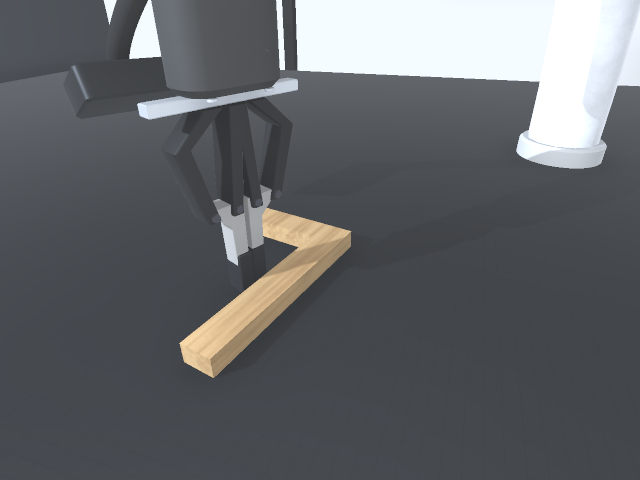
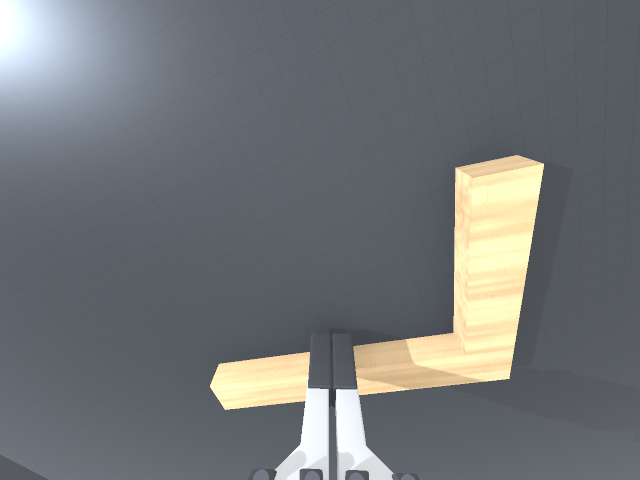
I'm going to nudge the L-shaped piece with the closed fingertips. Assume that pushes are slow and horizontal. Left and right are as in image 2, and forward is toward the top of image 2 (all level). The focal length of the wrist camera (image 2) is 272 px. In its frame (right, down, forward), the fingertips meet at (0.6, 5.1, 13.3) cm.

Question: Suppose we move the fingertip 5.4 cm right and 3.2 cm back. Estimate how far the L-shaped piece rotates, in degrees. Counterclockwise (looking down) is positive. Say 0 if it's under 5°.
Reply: 36
